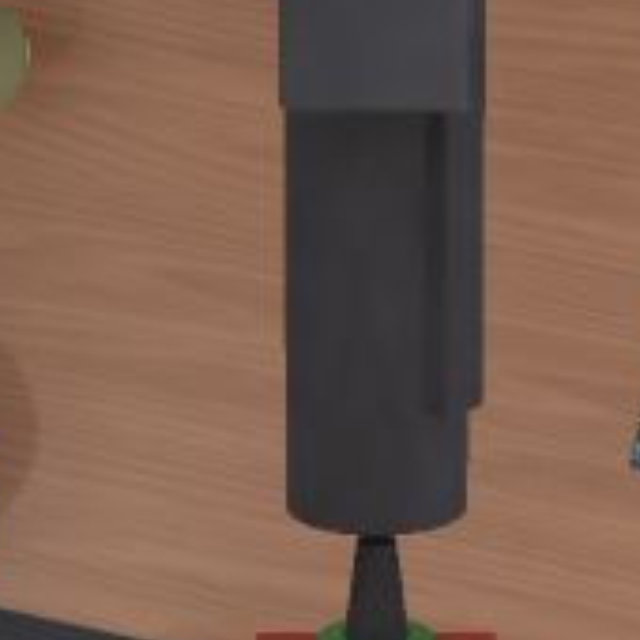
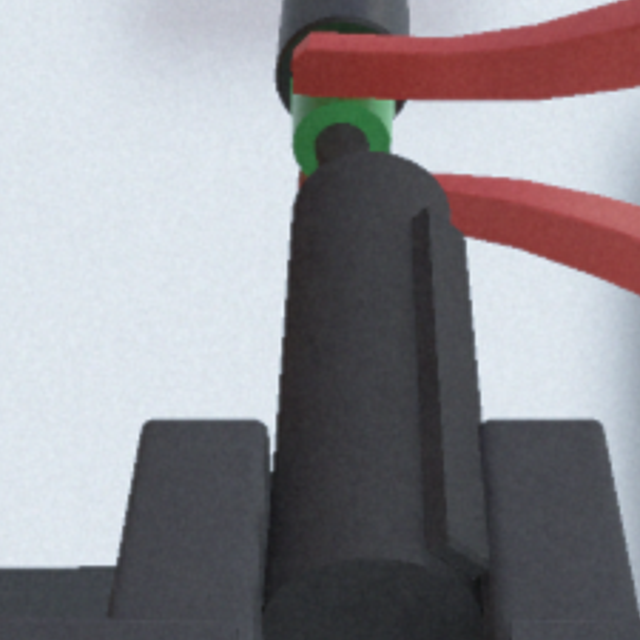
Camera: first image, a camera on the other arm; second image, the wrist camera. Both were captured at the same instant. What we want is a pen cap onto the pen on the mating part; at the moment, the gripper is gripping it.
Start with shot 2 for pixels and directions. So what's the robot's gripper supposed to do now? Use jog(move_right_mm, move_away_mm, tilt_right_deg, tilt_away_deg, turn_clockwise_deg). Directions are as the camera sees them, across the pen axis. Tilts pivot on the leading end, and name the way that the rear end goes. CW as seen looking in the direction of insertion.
jog(-3.5, 0.1, 0, 0, 0)

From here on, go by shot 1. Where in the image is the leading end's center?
(376, 507)

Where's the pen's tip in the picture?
(376, 539)

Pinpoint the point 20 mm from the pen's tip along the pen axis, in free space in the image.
(376, 346)

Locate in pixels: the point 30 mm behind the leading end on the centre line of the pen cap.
(376, 207)

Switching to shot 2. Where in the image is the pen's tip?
(340, 195)

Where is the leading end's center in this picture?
(370, 217)

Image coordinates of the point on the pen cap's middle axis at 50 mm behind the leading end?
(372, 565)

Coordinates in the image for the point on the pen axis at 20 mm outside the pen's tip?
(337, 305)

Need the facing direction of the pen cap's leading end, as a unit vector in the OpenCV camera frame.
[0.00, -0.67, 0.74]

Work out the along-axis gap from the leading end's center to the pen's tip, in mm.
4 mm

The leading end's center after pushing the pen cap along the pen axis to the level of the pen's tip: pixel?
(370, 195)

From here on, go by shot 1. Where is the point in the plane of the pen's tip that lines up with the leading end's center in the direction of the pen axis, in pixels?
(376, 551)
